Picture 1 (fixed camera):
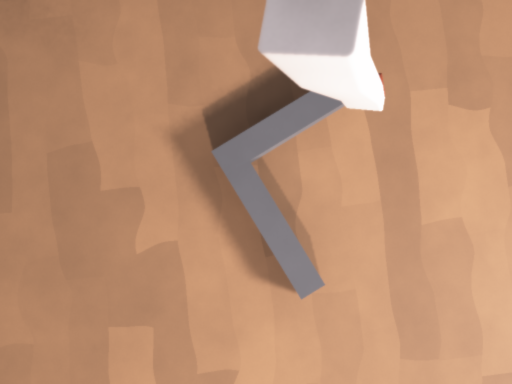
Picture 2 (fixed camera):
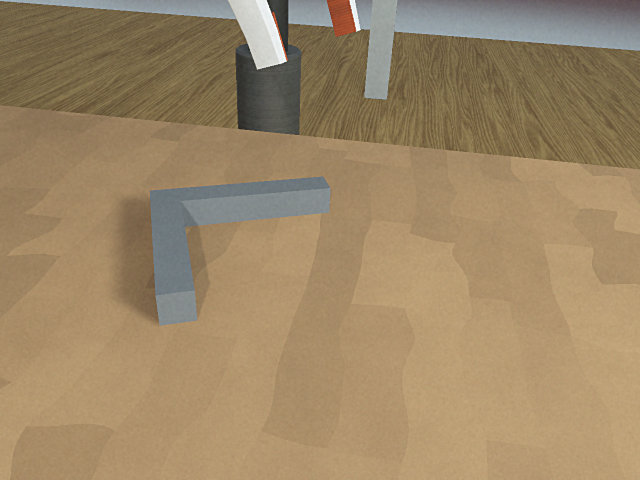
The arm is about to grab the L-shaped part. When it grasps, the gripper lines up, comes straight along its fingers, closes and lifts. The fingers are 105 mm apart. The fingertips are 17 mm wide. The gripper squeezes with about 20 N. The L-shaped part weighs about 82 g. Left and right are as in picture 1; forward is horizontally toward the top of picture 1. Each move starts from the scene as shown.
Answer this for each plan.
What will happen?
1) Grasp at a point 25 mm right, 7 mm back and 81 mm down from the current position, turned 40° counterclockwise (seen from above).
The fingers miss it, and close on air.
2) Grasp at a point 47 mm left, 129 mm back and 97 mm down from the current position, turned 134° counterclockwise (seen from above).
It's held firmly, and lifts cleanly.
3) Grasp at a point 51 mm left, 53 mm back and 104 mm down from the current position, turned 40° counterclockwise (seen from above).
It's held firmly, and lifts cleanly.
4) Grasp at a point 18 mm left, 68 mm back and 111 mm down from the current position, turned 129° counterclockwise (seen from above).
A finger hits the L-shaped part on the way in.
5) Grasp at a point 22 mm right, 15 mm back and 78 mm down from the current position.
The fingers miss it, and close on air.
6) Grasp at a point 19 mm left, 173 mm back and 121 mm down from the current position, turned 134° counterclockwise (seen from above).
A finger hits the table on the way in.
